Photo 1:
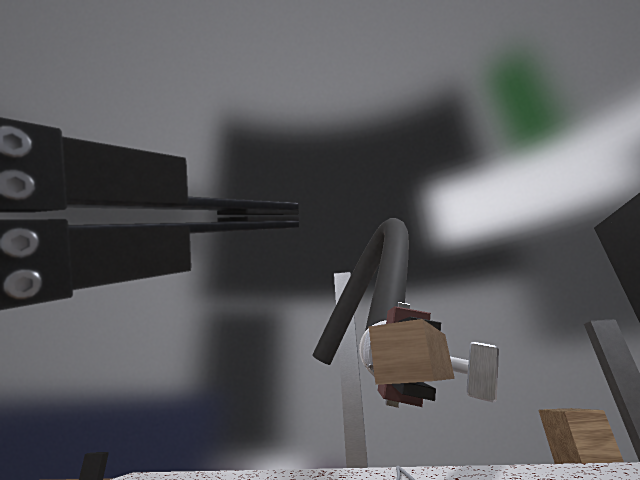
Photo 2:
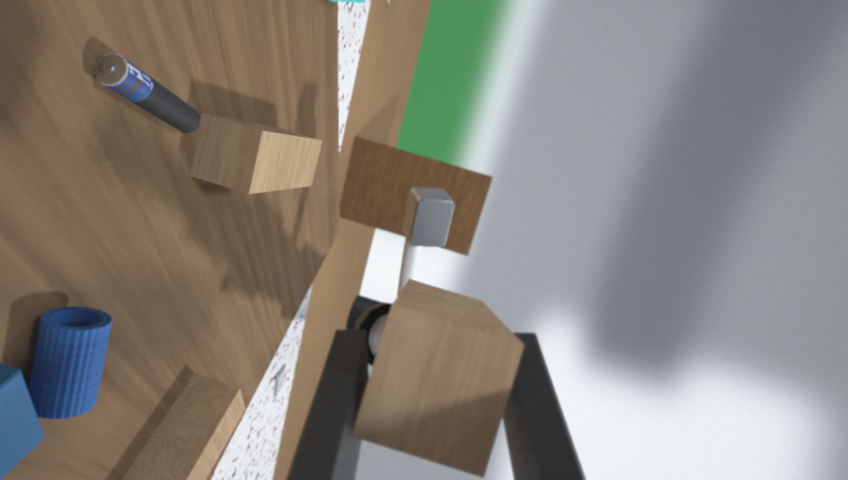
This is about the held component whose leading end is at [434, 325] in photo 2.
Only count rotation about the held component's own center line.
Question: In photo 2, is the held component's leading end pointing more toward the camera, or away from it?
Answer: Away

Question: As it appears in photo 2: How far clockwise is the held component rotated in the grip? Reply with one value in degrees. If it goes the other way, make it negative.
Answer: 16.1

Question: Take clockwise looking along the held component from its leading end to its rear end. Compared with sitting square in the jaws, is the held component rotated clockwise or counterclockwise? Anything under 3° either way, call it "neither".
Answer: Counterclockwise

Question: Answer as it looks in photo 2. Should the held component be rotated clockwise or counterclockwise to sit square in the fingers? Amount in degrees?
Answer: Counterclockwise, 16.1°

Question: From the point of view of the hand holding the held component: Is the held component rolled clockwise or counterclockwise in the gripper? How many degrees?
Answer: Clockwise, 16.1°
